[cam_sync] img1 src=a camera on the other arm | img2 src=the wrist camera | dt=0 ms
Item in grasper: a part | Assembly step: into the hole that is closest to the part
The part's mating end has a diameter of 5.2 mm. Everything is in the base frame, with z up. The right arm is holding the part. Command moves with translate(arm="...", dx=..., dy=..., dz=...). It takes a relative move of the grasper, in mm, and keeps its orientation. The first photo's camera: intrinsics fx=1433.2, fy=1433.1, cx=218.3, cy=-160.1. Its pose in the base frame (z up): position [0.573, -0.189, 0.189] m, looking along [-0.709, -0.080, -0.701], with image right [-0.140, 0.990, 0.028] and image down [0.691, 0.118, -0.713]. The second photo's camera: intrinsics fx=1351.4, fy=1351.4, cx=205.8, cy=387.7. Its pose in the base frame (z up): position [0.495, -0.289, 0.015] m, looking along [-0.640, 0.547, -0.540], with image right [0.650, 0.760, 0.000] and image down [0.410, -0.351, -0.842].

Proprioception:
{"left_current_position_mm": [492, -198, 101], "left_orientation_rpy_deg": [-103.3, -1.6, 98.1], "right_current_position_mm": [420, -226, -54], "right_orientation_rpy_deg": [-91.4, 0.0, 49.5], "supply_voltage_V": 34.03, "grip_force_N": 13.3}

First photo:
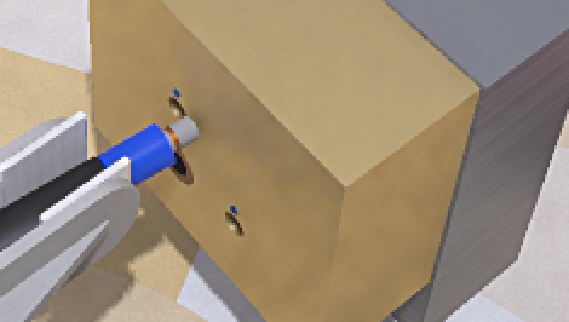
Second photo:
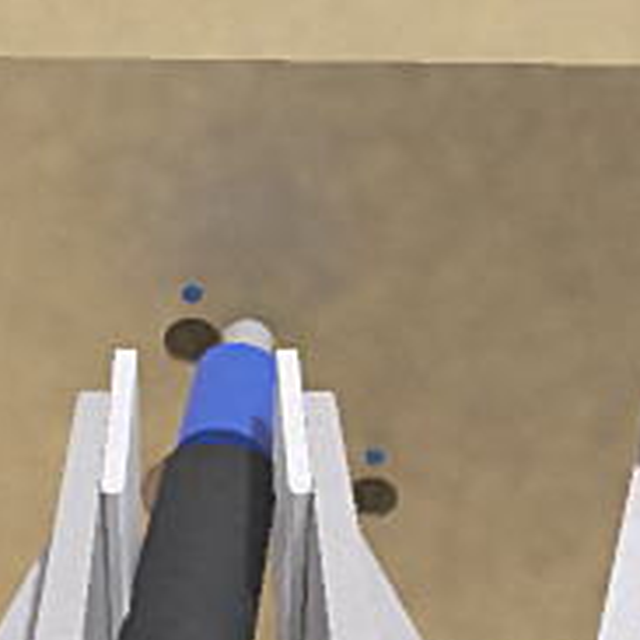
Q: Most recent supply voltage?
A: 34.03 V
